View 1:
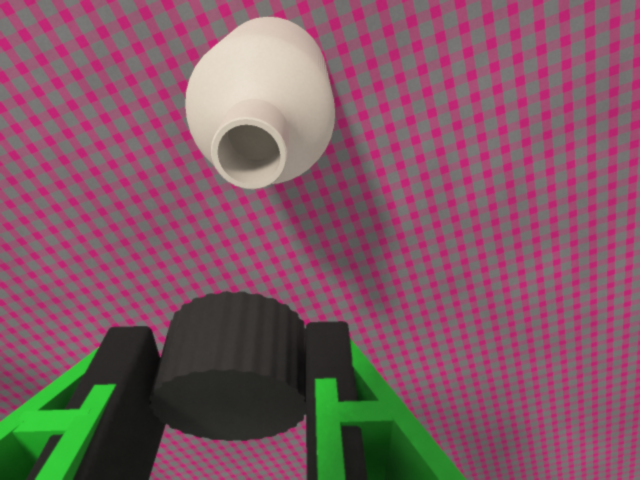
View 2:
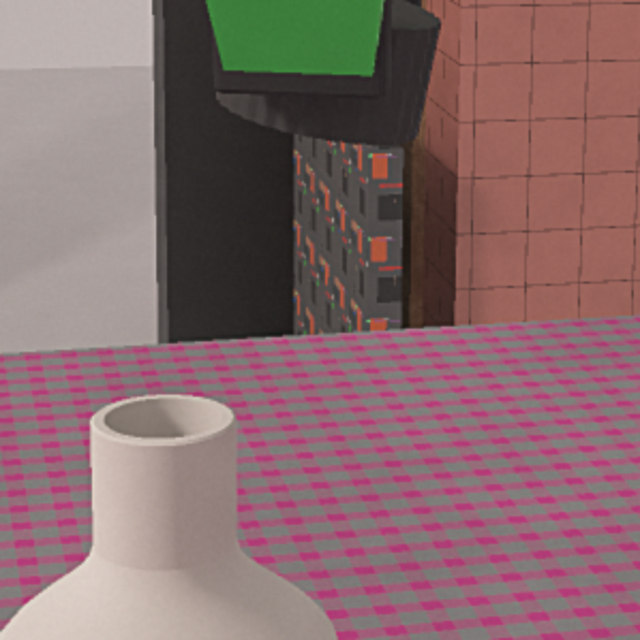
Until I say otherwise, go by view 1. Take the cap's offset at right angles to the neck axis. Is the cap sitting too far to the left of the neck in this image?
No

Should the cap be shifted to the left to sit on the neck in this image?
Yes

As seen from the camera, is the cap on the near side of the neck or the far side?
far

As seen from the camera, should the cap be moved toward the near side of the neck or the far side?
near

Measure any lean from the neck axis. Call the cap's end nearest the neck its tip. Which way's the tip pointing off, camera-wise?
Toward the camera.

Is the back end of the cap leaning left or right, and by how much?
Right, 3°

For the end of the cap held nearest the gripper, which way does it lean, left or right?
right
